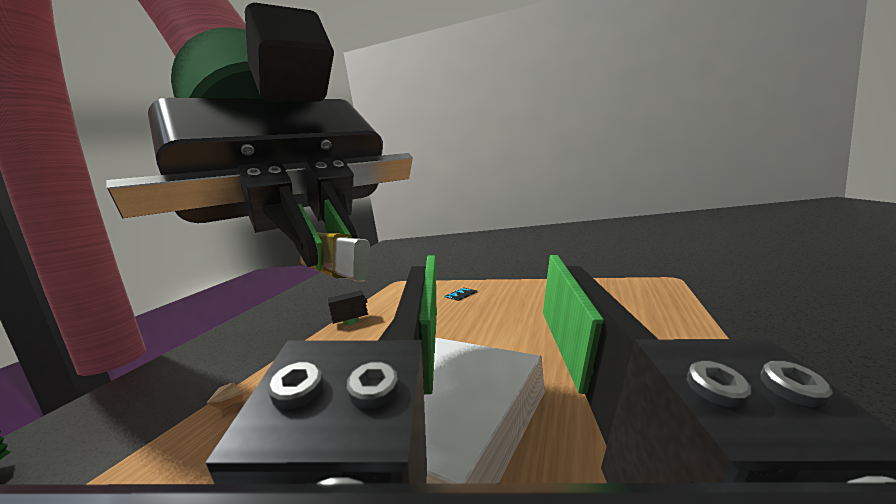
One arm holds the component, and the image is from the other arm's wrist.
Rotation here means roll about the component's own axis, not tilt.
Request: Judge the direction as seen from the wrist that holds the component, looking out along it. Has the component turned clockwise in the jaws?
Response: no
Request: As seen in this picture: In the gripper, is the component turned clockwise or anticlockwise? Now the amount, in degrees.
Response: 14° clockwise
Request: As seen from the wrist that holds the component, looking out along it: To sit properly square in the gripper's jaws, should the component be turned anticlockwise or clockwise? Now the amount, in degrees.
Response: 14° clockwise
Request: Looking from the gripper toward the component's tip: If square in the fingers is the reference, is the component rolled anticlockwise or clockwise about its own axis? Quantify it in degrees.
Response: 14° anticlockwise
